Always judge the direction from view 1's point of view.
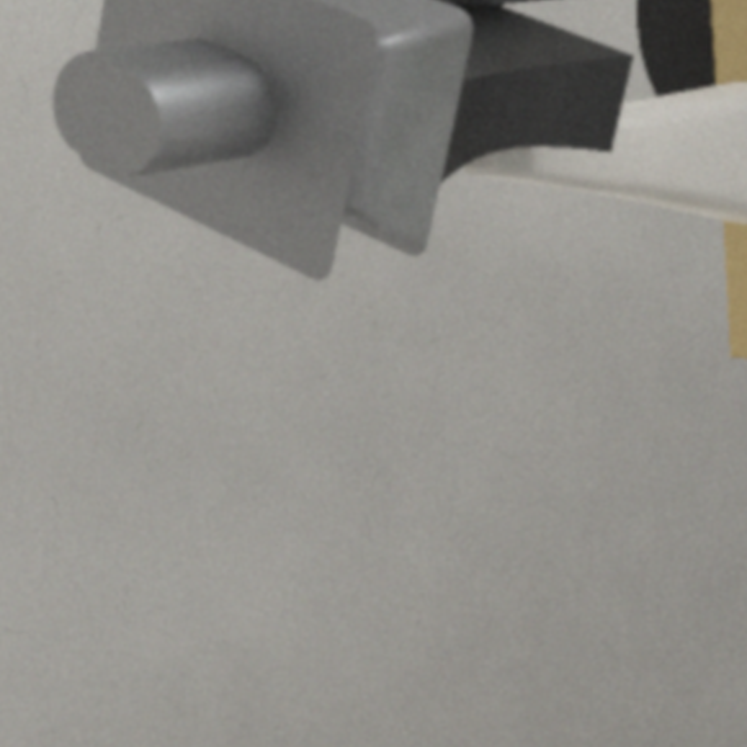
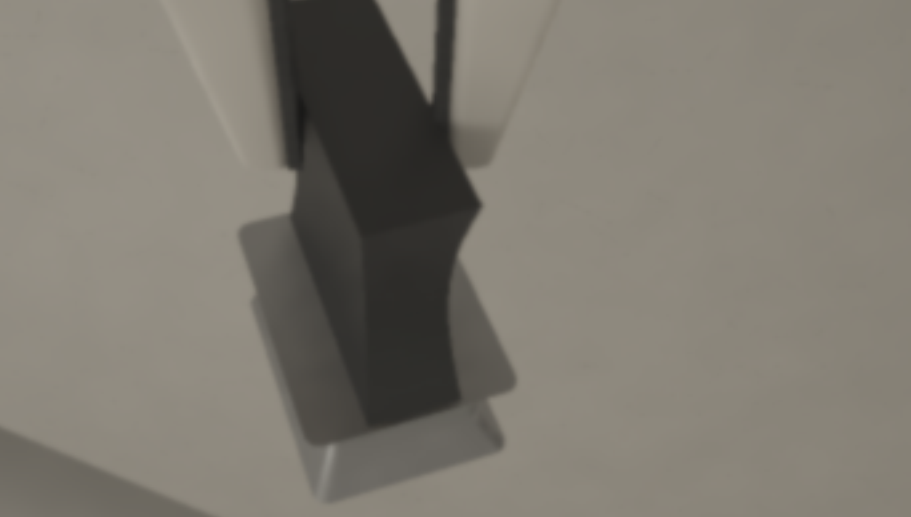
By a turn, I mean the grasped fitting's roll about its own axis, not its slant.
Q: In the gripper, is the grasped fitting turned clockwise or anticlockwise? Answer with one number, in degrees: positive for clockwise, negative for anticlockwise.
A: 19
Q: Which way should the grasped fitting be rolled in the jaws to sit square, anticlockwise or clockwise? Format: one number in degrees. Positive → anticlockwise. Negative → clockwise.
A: 19
